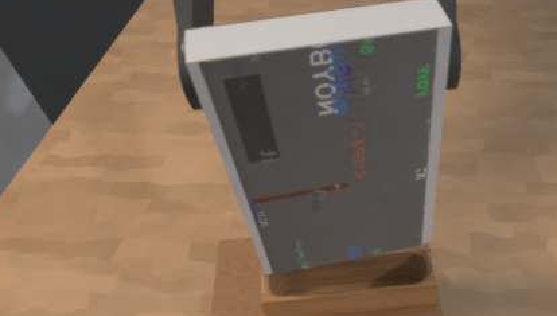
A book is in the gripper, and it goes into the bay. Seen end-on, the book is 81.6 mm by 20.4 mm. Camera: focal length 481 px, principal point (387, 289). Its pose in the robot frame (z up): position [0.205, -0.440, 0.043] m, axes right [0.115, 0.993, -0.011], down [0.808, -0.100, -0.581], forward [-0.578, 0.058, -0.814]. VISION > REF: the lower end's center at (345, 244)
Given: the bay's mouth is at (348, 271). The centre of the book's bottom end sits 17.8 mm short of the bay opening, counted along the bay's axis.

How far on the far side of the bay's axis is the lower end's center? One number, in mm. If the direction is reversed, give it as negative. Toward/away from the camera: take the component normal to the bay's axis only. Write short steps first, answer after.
Lower end at (345, 244), bay at (348, 271)
Gap along the axis ≈ 17.8 mm
Pushed straight in, it lands at (348, 266)
Its miss has a component of 4.8 px away from the camera
Scale that way ≈ 1.52 px/mm
Offset = 4.8 / 1.52 = 3.2 mm
=> 3.2
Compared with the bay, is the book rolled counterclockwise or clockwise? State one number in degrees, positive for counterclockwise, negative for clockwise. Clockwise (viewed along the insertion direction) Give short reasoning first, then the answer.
Across its lower end, its midline runs from (261, 260) to (425, 228)
Matched to the bay, that would run from (261, 252) to (427, 236)
So it's rolled about 7° counterclockwise
=> 7
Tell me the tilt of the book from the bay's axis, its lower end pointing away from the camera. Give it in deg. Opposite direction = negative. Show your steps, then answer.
Lower end at (345, 244)
50 mm back along its center line: (334, 165)
If it were straight, that would be at (335, 162)
The difference has a component of 2.1 px toward the camera
At about 1.63 px/mm, that's 2.1 / 1.63 = 1.3 mm
Its rear end leans asin(1.3 / 50) = 1° that way, so its lower end points away from the camera
=> 1
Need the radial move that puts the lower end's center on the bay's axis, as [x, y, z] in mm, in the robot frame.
[3.1, -0.1, 0.0]
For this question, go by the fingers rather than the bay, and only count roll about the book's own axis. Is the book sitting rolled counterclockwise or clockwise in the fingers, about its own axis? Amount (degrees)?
7° counterclockwise
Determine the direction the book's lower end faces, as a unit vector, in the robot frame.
[-0.03, 0.00, -1.00]
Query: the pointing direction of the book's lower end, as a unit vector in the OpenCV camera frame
[0.01, 0.56, 0.83]
